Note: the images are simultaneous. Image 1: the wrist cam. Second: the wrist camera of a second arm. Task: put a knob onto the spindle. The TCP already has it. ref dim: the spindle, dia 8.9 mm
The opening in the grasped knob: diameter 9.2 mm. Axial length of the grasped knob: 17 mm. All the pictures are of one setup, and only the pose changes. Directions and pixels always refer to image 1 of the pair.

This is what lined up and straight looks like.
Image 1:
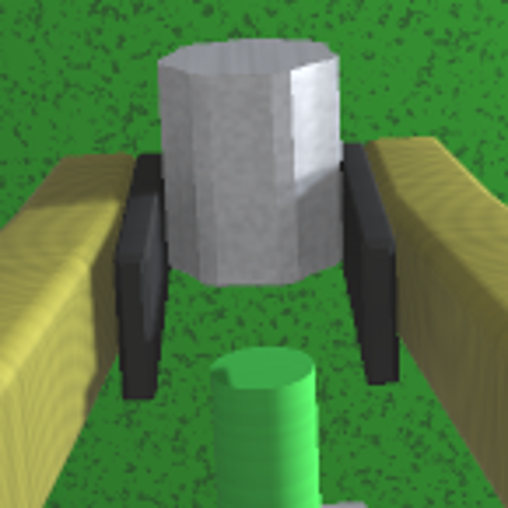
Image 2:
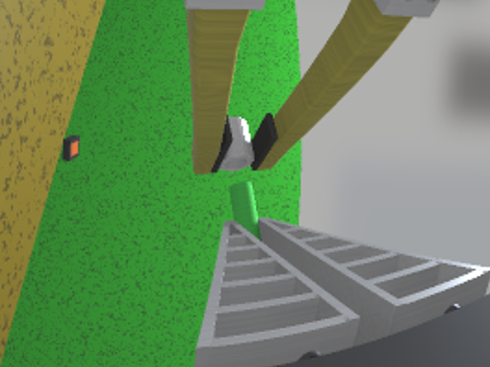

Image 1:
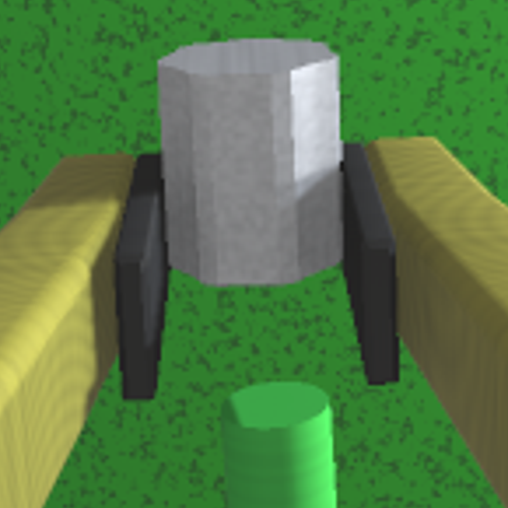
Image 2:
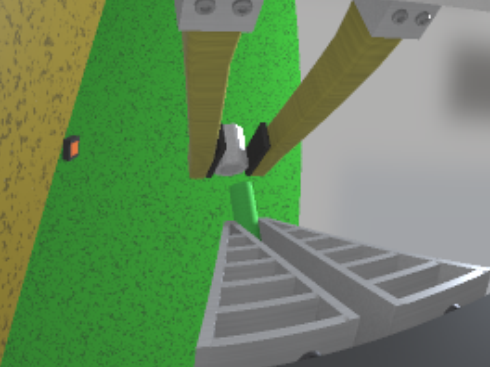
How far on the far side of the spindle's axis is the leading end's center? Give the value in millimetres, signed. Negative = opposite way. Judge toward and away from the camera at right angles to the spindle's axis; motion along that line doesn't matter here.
6.3
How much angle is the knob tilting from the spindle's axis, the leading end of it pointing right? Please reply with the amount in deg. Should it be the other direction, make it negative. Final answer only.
-1
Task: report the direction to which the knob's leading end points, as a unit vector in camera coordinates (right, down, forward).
[0.03, 0.98, 0.17]
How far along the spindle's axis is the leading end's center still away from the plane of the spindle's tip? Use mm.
10.3 mm

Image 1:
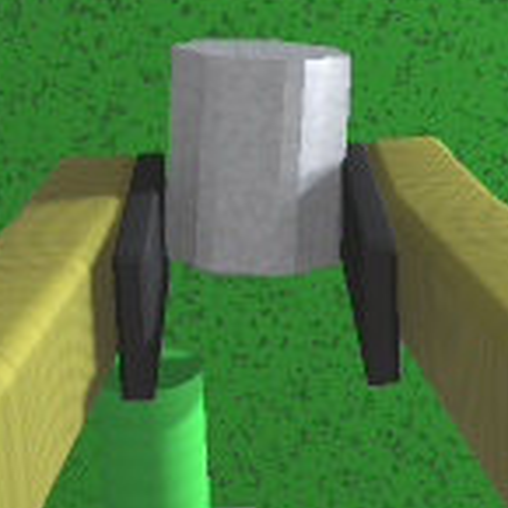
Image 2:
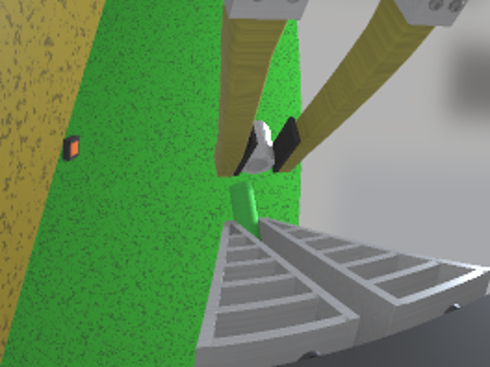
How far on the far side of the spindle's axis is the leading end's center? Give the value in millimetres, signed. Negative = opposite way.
1.0
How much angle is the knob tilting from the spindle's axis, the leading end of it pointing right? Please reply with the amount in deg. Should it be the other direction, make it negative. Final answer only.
-6
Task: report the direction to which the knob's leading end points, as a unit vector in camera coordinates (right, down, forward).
[-0.06, 1.00, 0.07]
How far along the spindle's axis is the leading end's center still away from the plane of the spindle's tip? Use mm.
9.0 mm
